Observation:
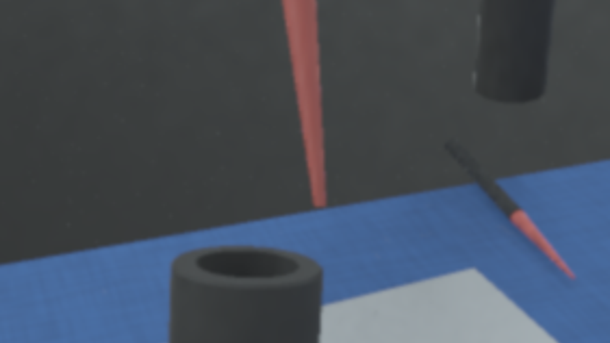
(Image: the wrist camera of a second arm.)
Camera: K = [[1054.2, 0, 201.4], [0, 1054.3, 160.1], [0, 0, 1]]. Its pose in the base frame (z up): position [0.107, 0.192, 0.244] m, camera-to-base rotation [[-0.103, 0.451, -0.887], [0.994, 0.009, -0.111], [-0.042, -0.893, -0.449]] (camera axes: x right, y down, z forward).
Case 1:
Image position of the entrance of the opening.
(246, 263)

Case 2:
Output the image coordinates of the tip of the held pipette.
(320, 206)

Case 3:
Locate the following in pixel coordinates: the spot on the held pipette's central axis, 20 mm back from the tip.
(303, 39)

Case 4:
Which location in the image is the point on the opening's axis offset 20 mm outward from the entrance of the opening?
(253, 104)

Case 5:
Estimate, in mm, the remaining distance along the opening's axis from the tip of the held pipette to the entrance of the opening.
8.9 mm

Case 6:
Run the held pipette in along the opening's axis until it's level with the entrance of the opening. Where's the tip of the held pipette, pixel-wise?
(316, 278)

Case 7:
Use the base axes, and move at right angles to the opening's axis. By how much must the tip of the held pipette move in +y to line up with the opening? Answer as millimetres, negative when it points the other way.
-8.7

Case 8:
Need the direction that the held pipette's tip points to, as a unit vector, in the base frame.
[0.48, 0.11, -0.87]

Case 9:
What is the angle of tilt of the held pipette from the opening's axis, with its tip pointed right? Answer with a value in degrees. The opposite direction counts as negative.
+8.2

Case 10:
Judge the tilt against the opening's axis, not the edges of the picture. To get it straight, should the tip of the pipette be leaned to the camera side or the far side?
Lean it 11.9° to the far side.

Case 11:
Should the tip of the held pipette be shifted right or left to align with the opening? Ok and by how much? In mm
left, 8.6 mm

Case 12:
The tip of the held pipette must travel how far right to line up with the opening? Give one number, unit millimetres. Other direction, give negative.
-8.6

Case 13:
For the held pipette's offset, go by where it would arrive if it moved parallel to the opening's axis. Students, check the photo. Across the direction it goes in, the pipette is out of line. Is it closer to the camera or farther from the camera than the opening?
Closer

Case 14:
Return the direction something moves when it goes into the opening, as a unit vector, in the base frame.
[0.30, -0.04, -0.95]
